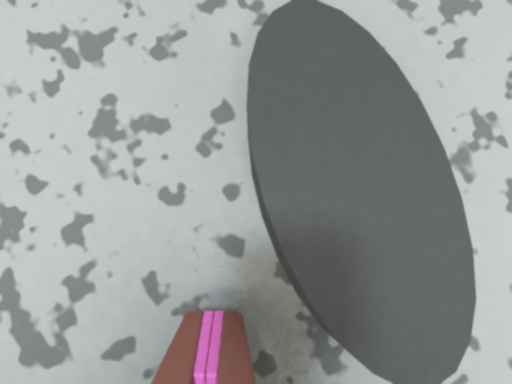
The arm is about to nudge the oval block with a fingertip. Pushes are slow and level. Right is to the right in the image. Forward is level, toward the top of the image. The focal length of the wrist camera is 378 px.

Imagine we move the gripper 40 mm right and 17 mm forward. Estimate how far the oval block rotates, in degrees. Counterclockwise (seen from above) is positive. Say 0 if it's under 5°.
24

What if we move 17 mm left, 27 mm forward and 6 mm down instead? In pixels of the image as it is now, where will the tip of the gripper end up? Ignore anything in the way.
(160, 218)
